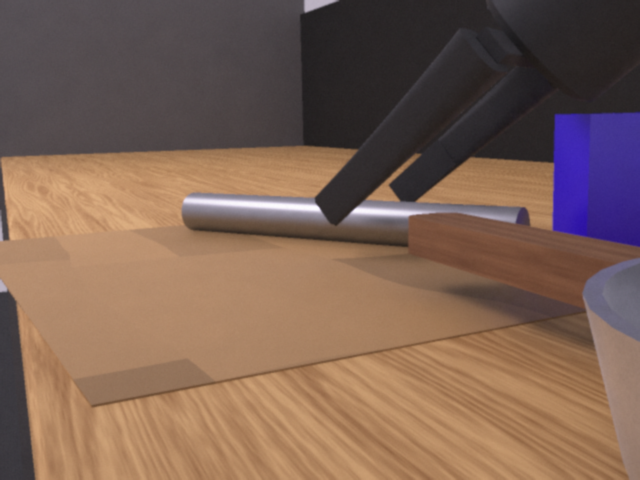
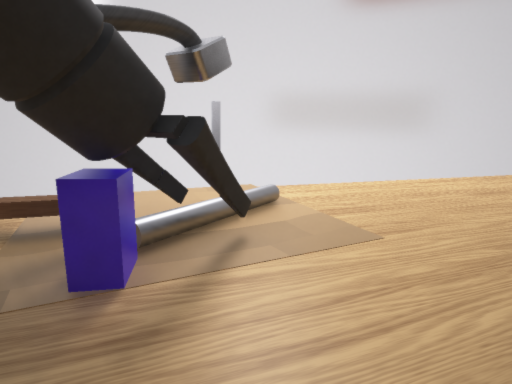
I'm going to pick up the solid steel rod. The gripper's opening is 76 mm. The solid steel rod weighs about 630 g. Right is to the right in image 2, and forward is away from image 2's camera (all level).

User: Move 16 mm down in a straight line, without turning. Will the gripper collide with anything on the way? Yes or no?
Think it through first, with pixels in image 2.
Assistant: Path of the gripper's tip: [212, 202] to [212, 218]
Height above the table: 20 mm to 5 mm
After 6 mm, the body of the gripper hits the tall plastic block at [93, 169].
Answer: Yes
